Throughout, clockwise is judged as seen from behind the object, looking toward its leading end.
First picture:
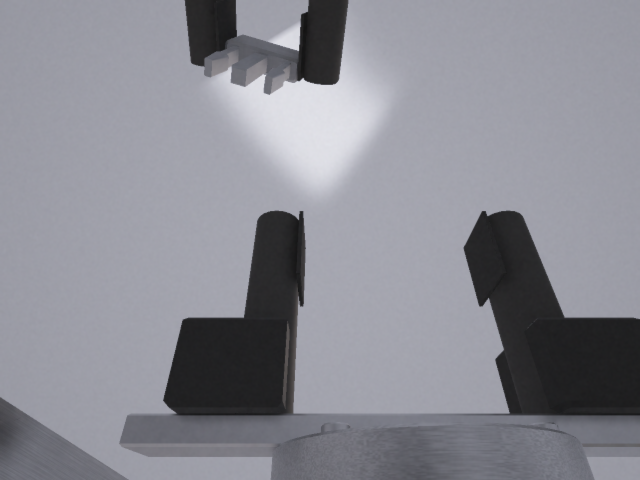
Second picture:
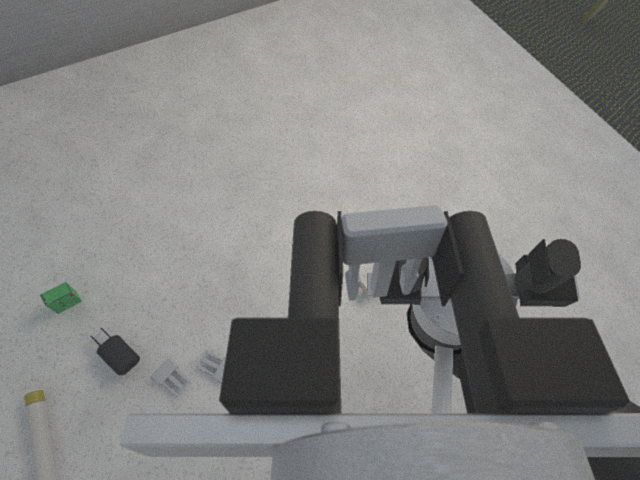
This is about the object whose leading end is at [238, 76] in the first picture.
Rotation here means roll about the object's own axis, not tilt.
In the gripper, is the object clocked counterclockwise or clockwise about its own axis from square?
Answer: counterclockwise

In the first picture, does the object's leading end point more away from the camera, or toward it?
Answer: toward
